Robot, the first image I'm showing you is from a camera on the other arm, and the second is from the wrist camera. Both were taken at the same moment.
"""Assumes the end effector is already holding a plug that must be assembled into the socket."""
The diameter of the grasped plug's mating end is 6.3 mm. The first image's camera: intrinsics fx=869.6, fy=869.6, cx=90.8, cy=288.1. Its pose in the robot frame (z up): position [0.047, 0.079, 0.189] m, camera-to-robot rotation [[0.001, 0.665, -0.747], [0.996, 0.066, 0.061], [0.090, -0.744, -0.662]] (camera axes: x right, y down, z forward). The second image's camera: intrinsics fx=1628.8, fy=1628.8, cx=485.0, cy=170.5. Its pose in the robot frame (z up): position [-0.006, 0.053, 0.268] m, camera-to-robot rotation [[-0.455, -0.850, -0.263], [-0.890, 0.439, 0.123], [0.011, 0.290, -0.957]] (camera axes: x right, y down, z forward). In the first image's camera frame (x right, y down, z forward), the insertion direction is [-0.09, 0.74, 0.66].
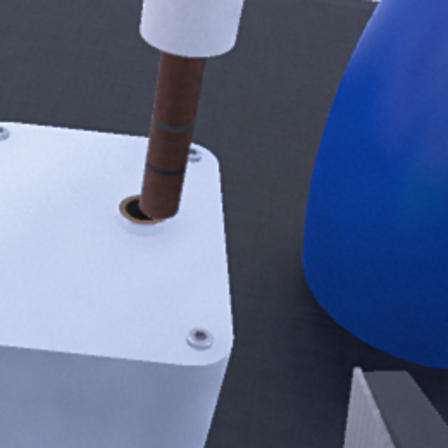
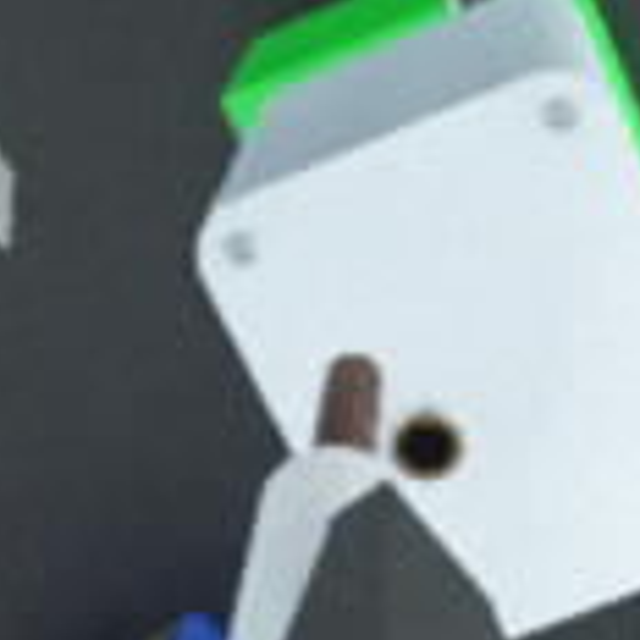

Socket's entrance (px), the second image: (426, 447)
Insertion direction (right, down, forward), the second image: [-0.01, -0.29, 0.96]
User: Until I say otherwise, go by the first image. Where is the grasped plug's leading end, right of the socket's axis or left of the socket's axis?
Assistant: Right
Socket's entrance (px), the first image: (143, 209)
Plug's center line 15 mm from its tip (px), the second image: (345, 438)
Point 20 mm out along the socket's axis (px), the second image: (422, 533)
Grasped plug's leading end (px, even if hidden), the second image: (354, 375)
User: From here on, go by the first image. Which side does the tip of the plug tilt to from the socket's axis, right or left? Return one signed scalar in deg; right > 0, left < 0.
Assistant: 0
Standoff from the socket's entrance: 11.4 mm
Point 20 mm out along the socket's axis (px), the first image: (159, 112)
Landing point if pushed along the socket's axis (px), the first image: (148, 266)
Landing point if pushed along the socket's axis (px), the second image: (360, 334)
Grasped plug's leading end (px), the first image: (158, 211)
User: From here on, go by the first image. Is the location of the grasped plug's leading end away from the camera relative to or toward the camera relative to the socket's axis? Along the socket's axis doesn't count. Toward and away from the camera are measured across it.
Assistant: Toward
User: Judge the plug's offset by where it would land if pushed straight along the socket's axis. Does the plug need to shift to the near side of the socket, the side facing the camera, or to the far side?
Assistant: far
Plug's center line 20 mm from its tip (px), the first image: (176, 100)
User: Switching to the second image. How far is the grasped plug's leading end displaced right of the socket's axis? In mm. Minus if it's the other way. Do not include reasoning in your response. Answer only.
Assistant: -8.8
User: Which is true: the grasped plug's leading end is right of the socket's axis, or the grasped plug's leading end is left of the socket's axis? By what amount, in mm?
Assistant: 8.8 mm left
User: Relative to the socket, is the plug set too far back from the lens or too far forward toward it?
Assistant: Too far forward toward the lens, 13.3 mm.
